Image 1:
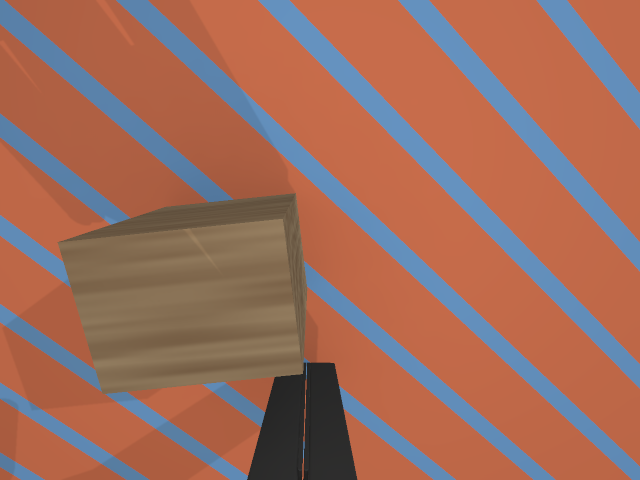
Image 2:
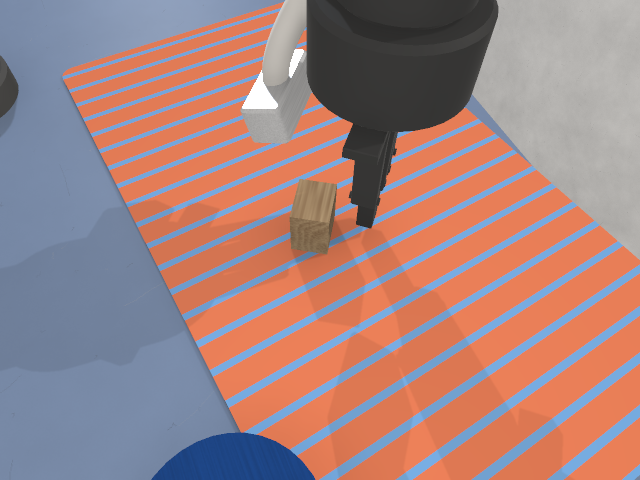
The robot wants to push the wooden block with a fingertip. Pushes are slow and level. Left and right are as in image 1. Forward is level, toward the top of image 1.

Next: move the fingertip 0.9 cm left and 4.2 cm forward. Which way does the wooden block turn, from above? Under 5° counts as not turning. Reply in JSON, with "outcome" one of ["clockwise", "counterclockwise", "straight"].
{"outcome": "counterclockwise"}

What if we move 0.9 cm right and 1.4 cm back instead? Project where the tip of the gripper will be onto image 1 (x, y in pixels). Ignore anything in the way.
(341, 429)
